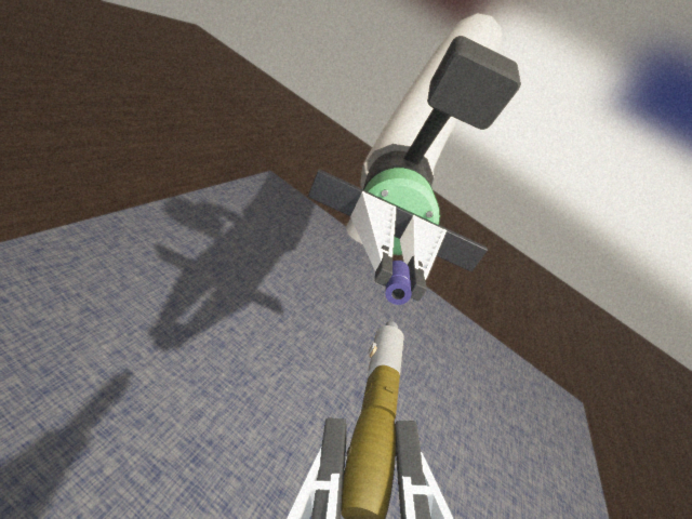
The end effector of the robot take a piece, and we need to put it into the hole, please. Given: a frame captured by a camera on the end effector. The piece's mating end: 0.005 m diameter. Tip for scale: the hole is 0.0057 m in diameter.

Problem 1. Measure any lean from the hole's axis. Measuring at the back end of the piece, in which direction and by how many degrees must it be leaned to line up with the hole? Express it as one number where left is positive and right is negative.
-6°
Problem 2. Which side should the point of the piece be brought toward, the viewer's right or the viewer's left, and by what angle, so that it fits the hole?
The viewer's left, 6°
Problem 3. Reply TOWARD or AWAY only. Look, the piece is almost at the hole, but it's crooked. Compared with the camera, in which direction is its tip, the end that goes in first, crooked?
TOWARD
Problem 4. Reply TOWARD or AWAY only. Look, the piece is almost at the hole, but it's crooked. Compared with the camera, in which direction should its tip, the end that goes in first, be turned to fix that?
AWAY
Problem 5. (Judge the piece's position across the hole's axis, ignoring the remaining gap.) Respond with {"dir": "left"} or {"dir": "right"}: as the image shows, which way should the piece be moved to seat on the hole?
{"dir": "right"}
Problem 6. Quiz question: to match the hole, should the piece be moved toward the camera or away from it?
Away from it
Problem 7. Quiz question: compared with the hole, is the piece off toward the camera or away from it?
Toward it
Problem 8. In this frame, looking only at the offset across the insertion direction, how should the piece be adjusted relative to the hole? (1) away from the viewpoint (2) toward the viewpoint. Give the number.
1
